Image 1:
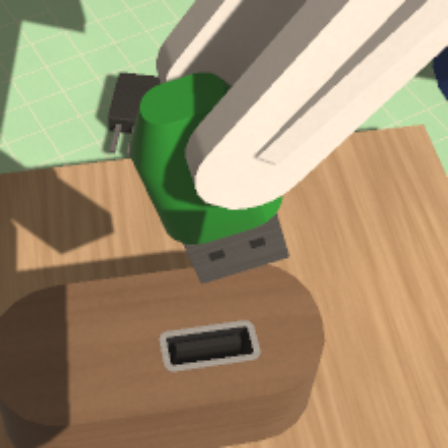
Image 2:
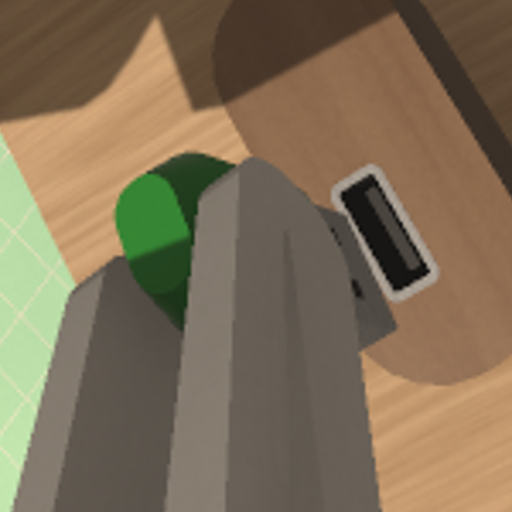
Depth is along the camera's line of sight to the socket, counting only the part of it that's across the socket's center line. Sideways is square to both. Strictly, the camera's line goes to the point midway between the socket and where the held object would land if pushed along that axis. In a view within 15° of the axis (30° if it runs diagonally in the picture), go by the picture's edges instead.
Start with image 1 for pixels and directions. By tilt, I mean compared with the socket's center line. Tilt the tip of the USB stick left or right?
Left
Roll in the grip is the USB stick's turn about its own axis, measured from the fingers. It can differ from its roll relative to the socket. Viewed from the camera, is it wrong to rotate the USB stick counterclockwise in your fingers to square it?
No
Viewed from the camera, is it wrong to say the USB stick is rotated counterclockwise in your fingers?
Yes
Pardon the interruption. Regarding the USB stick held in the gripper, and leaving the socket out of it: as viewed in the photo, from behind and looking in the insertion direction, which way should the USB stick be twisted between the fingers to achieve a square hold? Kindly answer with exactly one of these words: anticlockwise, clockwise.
anticlockwise
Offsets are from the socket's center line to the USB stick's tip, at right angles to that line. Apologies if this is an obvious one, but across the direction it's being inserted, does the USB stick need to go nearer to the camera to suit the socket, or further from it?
nearer
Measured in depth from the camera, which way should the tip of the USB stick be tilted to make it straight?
Toward the camera
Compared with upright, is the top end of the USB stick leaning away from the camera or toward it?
toward
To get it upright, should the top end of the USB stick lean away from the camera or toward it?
away
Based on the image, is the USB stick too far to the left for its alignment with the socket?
No
